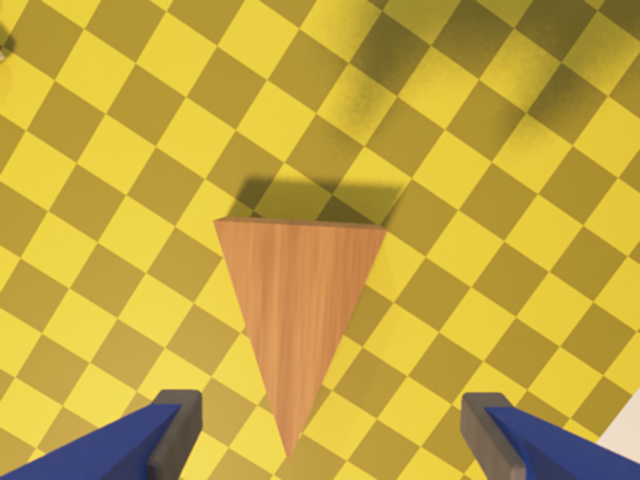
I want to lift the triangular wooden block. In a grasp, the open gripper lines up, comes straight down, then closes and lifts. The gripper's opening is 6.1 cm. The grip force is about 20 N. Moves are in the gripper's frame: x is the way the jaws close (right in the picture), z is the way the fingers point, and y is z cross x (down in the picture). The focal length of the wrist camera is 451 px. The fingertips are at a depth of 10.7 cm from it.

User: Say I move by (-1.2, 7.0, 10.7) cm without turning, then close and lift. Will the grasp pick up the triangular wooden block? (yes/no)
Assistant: yes

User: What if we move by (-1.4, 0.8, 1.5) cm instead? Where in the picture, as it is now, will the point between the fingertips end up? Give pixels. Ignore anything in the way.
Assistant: (278, 413)

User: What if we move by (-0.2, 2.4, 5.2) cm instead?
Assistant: (322, 403)

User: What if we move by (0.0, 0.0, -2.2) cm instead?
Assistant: (334, 468)

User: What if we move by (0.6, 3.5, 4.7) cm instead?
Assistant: (344, 441)

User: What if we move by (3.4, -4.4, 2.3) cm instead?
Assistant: (454, 220)

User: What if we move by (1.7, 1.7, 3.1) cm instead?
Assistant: (381, 413)
